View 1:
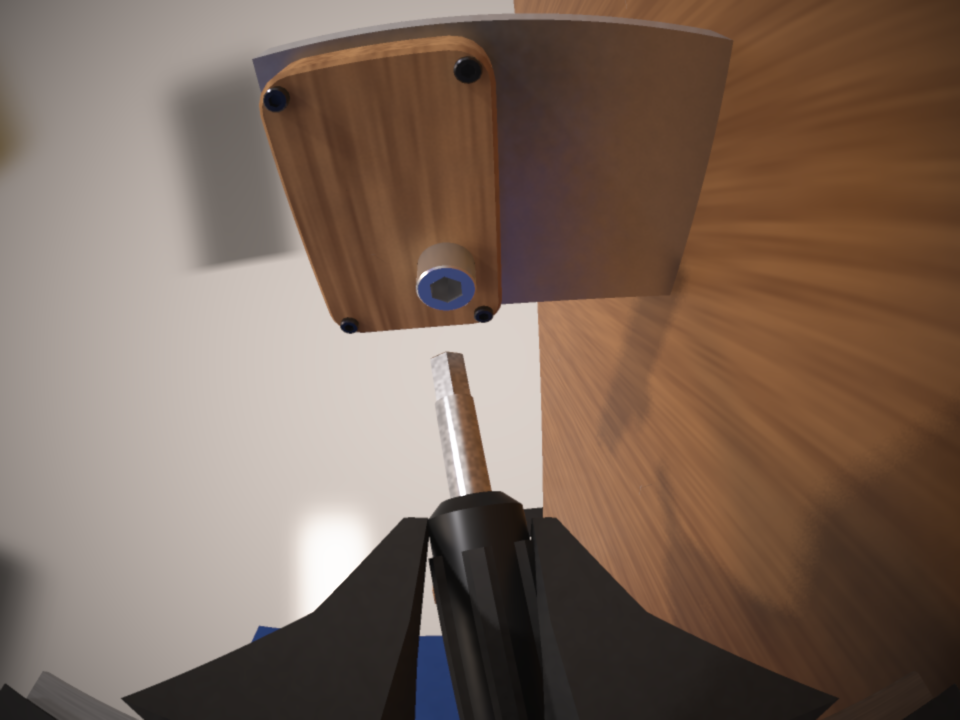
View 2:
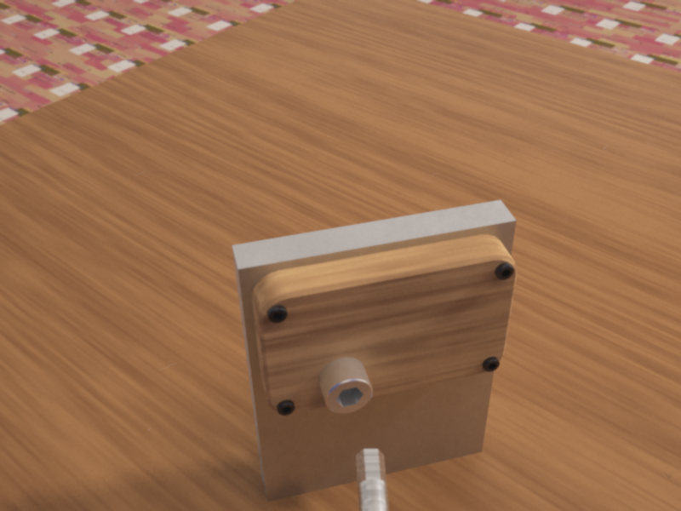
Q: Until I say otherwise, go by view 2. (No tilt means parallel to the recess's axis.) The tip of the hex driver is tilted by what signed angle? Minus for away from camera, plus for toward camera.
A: +4°

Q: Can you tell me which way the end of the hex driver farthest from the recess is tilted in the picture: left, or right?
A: Left

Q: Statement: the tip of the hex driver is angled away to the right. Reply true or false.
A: true

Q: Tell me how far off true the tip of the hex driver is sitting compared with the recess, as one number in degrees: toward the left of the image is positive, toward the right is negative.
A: -13°
